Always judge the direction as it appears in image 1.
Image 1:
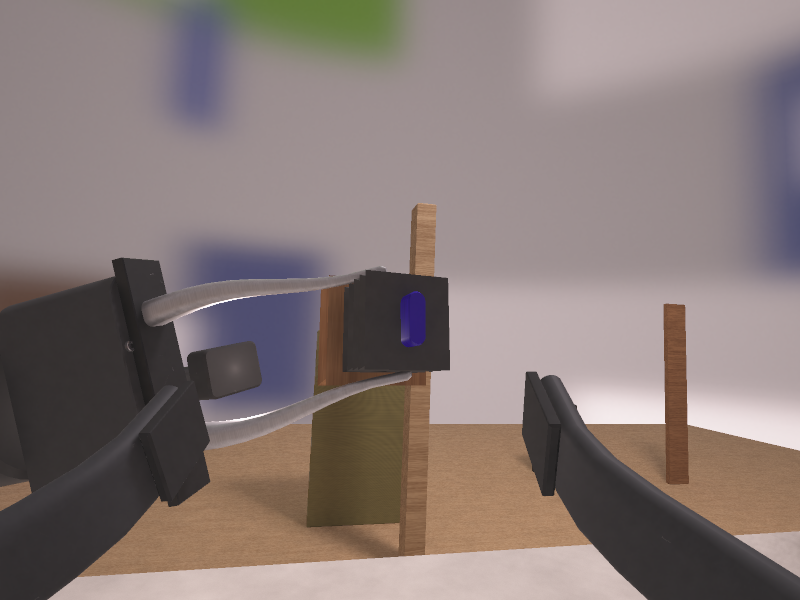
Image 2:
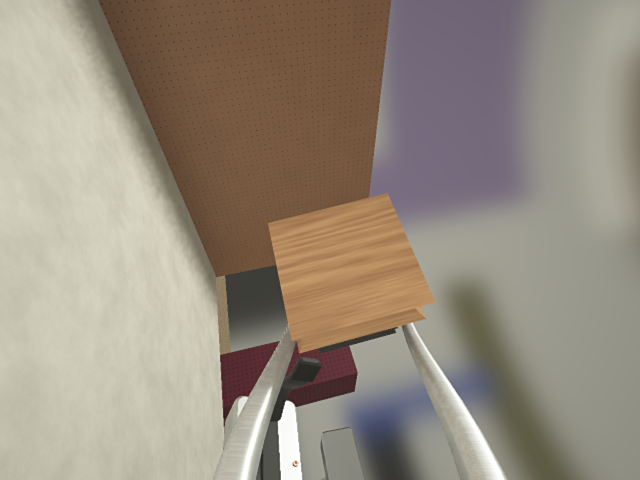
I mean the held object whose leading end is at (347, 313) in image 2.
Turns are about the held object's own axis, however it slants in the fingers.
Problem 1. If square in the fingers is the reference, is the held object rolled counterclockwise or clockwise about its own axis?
Clockwise
